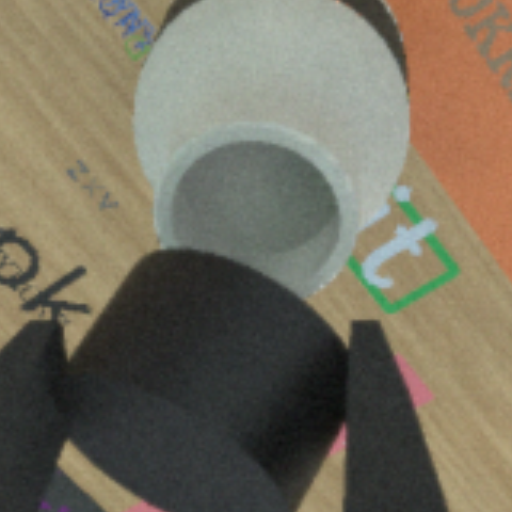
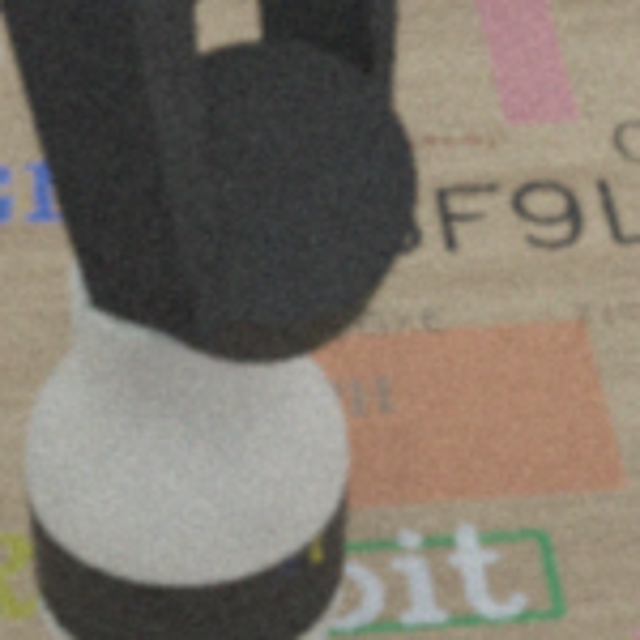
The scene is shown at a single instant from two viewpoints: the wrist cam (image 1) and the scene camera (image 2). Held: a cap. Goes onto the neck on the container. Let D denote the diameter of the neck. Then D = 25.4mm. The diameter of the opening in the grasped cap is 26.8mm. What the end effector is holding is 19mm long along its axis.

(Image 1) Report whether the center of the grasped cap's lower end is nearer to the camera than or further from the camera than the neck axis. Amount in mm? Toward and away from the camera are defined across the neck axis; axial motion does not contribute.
further, 10.1 mm
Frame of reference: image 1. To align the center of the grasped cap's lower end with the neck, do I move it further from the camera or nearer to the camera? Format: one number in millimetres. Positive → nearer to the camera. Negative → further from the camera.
10.1
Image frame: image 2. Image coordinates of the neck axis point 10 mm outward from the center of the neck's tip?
[178, 200]
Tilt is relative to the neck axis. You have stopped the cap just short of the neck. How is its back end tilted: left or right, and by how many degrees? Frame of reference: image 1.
Left, 20°
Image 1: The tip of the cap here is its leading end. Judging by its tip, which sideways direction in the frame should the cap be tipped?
Left
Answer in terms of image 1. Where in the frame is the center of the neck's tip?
[255, 220]
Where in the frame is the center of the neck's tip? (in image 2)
[181, 267]
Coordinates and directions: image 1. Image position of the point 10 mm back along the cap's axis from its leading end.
[204, 402]
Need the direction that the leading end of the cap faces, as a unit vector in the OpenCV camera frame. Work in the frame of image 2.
[-0.16, 0.31, 0.94]
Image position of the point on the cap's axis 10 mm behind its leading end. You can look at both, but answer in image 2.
[262, 203]
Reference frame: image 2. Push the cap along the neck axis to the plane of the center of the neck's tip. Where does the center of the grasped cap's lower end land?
[253, 301]
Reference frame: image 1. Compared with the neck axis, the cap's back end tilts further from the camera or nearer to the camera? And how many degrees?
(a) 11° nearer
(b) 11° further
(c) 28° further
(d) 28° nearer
c
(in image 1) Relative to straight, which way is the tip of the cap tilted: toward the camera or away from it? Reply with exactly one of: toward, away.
toward
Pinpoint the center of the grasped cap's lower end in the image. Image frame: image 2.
[252, 228]
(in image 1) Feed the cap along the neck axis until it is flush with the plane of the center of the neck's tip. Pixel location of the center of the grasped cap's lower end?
[252, 292]
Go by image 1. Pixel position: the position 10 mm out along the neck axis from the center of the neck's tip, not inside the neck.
[248, 259]
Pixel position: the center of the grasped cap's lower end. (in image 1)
[244, 337]
